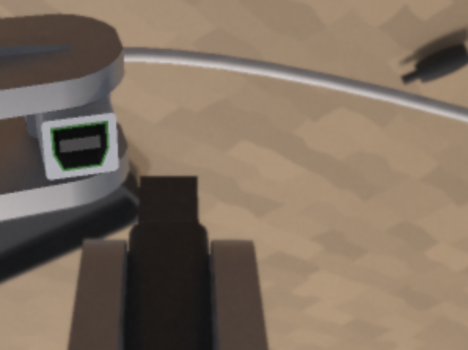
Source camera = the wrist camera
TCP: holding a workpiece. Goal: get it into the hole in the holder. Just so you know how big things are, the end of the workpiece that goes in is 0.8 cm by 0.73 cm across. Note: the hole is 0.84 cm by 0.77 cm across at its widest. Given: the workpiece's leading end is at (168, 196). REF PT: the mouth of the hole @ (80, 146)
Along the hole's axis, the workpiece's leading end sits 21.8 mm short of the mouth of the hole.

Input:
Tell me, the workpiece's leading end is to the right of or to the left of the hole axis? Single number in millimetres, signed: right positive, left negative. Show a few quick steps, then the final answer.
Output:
Tip at (168, 196), hole at (80, 146)
Gap along the axis ≈ 21.8 mm
Pushed straight in, it lands at (138, 117)
Its miss has a component of 64.4 px right
Scale that way ≈ 6.34 px/mm
Offset = 64.4 / 6.34 = 10.2 mm
=> 10.2
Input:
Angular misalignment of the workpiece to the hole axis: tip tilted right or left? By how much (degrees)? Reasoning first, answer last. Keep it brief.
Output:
Tip at (168, 196)
30 mm back along its center line: (168, 344)
If it were straight, that would be at (224, 342)
The difference has a component of 54.0 px left
At about 8.52 px/mm, that's 54.0 / 8.52 = 6.3 mm
Its back end leans asin(6.3 / 30) = 12° that way, so its tip points right
=> 12° right
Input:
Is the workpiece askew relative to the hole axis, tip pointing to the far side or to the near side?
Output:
Far side
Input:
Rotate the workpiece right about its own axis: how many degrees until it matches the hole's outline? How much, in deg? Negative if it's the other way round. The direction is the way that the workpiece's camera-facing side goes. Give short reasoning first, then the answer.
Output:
Across its tip, its midline runs from (140, 196) to (197, 196)
Matched to the hole, that would run from (140, 196) to (197, 195)
So it's rolled about 1° right
=> -1
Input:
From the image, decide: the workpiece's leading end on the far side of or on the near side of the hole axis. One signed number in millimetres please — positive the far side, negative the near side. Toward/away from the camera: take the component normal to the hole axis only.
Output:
-2.0
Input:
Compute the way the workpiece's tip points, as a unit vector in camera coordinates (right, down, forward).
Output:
[-0.01, -0.54, 0.84]
